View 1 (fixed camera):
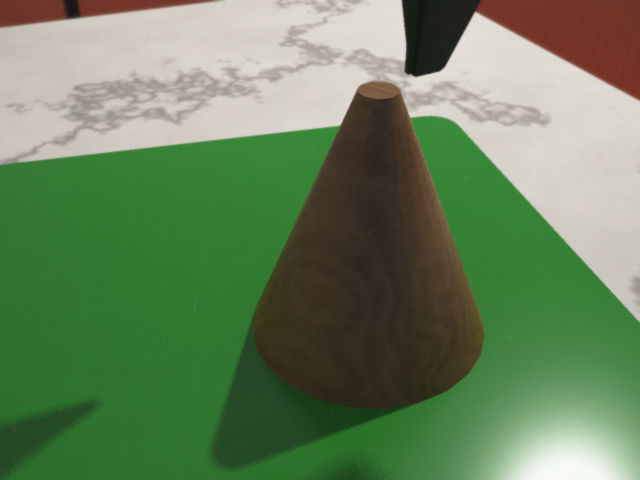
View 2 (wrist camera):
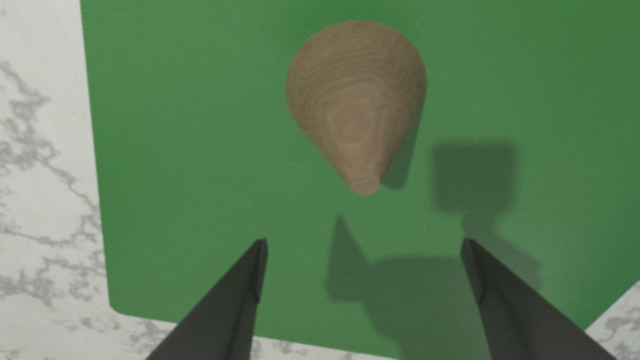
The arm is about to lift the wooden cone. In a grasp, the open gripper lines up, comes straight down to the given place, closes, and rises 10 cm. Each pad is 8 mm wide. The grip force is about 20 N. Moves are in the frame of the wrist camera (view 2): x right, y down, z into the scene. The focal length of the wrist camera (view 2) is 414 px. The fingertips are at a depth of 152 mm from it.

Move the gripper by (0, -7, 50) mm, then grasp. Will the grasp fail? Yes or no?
Yes

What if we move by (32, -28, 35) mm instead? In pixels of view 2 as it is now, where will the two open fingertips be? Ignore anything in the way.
(346, 172) and (505, 171)

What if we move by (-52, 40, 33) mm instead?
(161, 322) and (319, 323)

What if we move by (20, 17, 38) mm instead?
(322, 268) and (478, 269)

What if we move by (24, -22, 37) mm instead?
(329, 183) and (486, 183)

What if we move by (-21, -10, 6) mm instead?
(215, 215) and (400, 215)

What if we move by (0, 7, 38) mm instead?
(277, 247) and (433, 247)

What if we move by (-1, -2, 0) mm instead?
(265, 239) and (459, 239)

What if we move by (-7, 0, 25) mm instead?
(257, 236) and (424, 236)
